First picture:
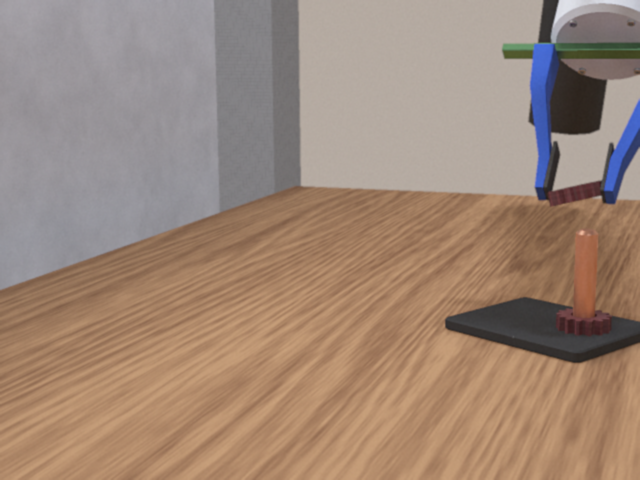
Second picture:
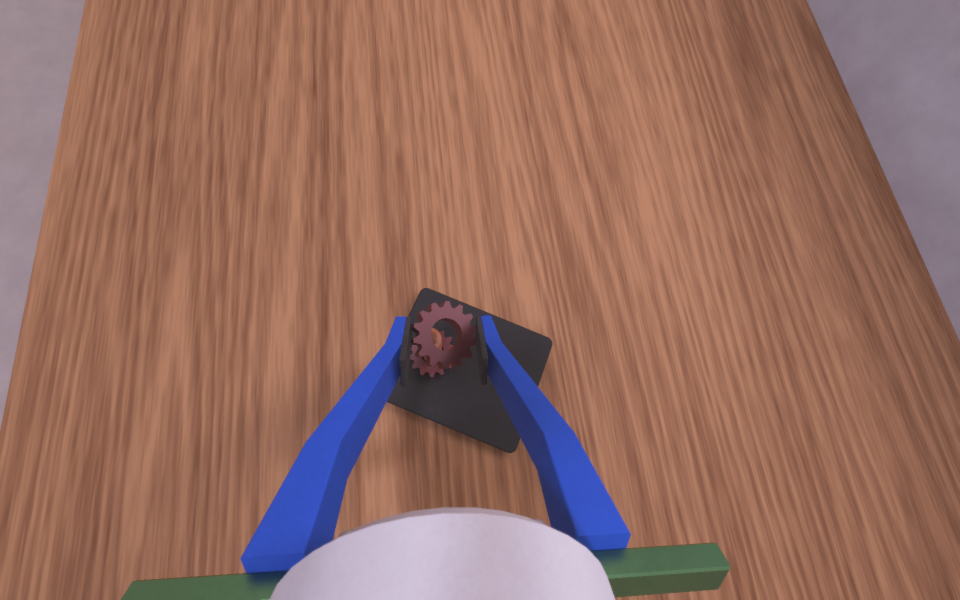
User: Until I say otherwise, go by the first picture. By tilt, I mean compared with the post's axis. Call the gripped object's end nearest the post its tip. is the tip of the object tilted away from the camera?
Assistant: no
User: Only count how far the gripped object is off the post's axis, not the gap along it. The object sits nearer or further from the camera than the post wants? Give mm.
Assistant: Further, 2.8 mm.
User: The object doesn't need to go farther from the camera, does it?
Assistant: No, it doesn't.
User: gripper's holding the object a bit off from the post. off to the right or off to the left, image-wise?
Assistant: to the left
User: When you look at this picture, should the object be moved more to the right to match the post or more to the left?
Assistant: right
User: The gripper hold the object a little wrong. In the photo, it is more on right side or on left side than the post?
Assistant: Left side
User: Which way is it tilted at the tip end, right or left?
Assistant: right
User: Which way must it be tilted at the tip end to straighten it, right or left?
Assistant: left
